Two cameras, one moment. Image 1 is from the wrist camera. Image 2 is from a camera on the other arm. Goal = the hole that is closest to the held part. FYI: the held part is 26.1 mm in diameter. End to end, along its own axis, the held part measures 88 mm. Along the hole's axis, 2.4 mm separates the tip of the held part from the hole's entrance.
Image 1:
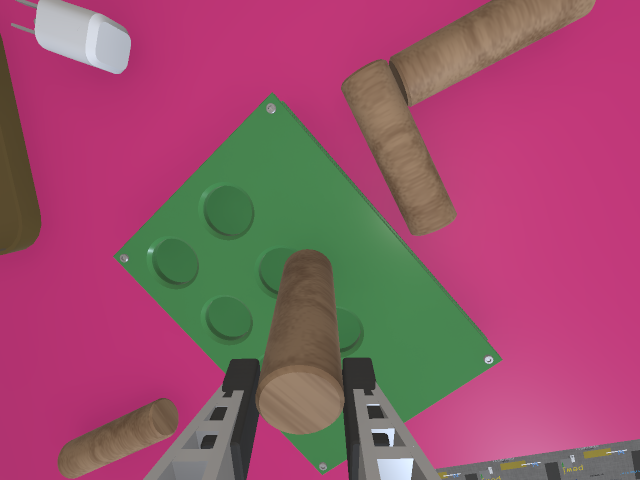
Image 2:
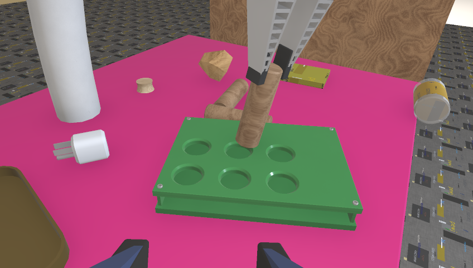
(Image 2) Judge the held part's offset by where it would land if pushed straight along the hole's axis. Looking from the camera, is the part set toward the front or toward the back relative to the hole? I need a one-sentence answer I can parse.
It is set toward the back.
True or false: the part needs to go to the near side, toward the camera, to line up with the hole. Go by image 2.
True
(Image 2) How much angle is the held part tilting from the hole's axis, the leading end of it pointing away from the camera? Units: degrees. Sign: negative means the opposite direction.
+1
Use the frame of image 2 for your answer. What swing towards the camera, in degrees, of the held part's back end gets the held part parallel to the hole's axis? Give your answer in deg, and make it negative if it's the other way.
-1
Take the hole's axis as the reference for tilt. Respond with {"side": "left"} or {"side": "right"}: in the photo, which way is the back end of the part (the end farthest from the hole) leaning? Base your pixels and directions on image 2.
{"side": "right"}
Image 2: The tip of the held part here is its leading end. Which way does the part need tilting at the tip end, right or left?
Right
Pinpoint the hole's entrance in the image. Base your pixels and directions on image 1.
(281, 273)
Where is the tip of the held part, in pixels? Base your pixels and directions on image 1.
(308, 270)
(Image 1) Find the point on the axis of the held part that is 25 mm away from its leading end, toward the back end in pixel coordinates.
(306, 294)
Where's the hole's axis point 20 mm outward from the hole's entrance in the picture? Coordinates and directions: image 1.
(272, 285)
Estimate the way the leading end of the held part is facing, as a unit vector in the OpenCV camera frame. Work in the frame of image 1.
[-0.01, -0.35, 0.94]
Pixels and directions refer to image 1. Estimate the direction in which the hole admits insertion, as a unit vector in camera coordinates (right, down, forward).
[0.12, -0.21, 0.97]
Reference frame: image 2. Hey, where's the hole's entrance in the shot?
(238, 149)
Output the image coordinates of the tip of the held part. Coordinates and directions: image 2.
(246, 141)
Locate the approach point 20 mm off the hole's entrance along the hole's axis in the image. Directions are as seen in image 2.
(239, 133)
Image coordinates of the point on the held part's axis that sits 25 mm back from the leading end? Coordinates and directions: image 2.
(252, 122)
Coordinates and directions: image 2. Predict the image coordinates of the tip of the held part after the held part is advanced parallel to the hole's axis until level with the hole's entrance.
(246, 143)
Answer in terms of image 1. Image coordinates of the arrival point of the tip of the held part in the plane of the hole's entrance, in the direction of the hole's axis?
(308, 269)
